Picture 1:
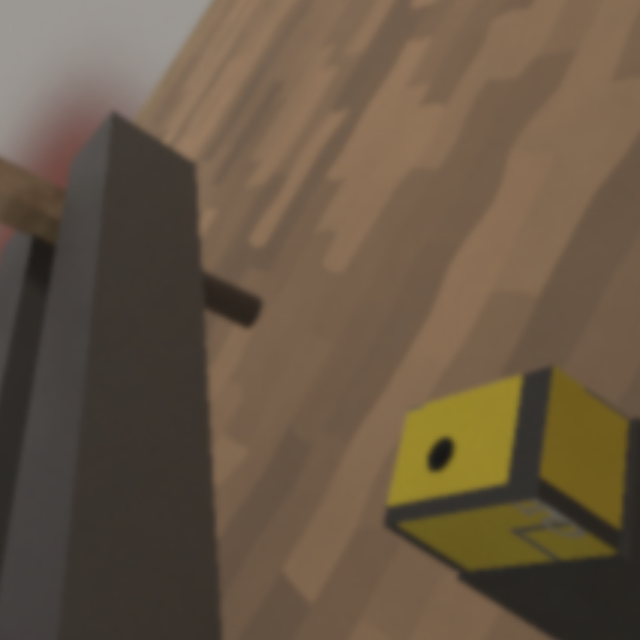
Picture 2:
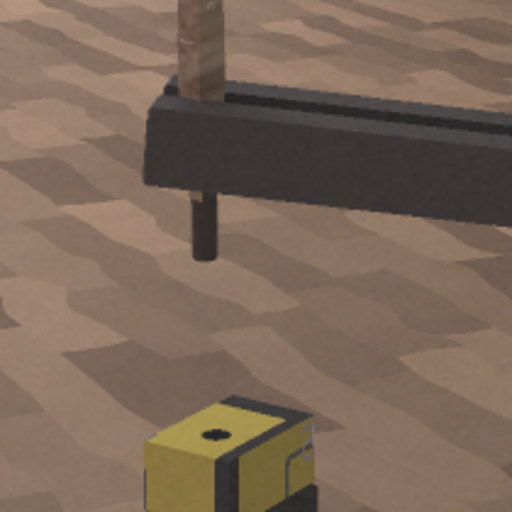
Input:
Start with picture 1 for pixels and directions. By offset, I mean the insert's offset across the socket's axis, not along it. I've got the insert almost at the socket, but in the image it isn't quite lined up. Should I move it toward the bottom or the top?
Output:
bottom

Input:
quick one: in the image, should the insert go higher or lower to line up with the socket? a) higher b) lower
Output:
b

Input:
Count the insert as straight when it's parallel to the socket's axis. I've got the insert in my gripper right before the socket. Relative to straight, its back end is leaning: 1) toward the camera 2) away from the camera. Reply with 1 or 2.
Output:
2

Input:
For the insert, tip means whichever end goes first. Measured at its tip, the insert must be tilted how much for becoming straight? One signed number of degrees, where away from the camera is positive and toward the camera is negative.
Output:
+4.1°

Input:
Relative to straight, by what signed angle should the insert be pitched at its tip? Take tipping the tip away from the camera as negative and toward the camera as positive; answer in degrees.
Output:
-4.1°

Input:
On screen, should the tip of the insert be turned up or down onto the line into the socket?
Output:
down

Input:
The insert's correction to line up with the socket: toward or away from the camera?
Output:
Toward

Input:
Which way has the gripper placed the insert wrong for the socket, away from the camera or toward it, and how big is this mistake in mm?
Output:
Away from the camera, 1.1 mm.
